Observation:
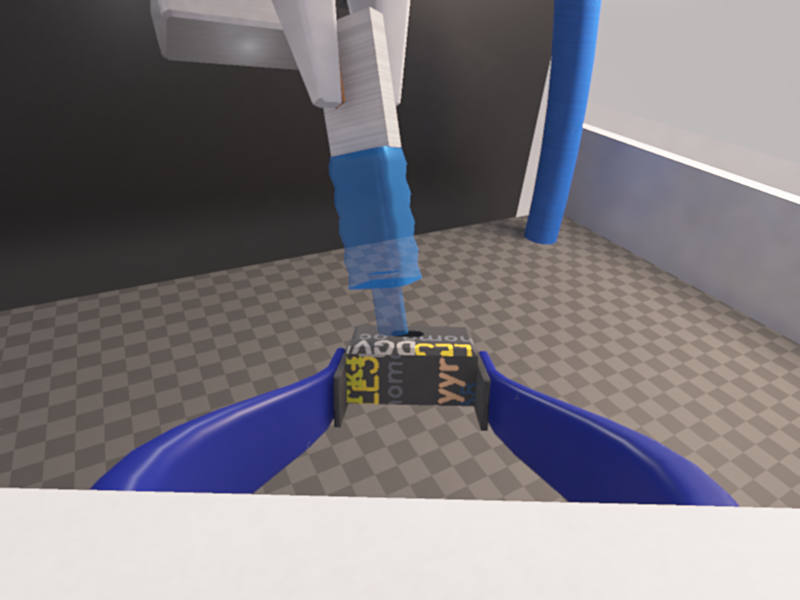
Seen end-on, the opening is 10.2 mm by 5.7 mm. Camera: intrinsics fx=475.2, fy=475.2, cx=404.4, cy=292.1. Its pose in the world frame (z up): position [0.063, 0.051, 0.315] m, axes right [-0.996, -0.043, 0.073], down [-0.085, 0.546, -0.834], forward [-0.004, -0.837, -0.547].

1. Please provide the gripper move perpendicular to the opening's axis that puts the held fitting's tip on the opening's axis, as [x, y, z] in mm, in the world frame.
[-4.0, -7.2, -1.9]

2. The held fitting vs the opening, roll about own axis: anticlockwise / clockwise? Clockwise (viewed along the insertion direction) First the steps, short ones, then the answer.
Across its tip, its midline runs from x=380, y=333 to x=406, y=333
Matched to the opening, that would run from x=378, y=335 to x=407, y=331
So it's rolled about 26° clockwise
=> clockwise

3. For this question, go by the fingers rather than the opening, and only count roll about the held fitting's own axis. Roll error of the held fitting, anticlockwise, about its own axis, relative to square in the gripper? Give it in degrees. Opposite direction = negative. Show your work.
Across its tip, its midline runs from x=380, y=333 to x=406, y=333
Square in the fingers, that would run from x=385, y=331 to x=401, y=335
So it's rolled about 29° anticlockwise
=> 29

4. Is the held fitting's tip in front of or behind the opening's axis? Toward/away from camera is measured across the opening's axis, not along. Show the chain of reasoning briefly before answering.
Tip at x=393, y=333, opening at x=407, y=333
Gap along the axis ≈ 2.8 mm
Pushed straight in, it lands at x=393, y=342
Its miss has a component of 9.0 px toward the viewer
Scale that way ≈ 1.23 px/mm
Offset = 9.0 / 1.23 = 7.3 mm
=> in front

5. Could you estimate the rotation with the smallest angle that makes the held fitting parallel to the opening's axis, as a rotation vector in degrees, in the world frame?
[-5, -9, -2]

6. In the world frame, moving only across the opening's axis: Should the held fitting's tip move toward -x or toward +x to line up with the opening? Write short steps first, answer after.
Move to the right ≈ 4.2 mm, along [-1.00, -0.04, 0.06]
Move away from the viewer ≈ 7.3 mm, along [0.02, -0.95, -0.30]
x: 4.2 × -1.0 + 7.3 × 0.02 = -4.1 mm
=> -x

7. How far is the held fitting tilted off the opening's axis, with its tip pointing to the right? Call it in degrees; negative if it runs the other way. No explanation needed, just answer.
9

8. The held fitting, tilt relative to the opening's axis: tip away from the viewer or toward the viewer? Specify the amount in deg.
toward, 6 deg

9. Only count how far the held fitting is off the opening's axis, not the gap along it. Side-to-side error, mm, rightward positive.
-4.2 mm

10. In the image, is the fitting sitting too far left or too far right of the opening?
Left

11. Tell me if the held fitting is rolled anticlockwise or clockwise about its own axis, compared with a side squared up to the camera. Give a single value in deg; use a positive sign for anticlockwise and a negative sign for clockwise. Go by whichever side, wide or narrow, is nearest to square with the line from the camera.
-32

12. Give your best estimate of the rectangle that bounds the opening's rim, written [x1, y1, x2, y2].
[390, 330, 424, 337]

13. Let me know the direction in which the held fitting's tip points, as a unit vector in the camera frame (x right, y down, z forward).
[0.14, 0.97, 0.18]

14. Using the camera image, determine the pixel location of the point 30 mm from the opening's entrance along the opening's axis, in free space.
x=409, y=236

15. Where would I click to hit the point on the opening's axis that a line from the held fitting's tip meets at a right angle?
x=407, y=325

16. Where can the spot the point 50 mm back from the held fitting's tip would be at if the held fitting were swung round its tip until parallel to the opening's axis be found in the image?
x=395, y=152

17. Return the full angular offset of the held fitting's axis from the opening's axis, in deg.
11 deg
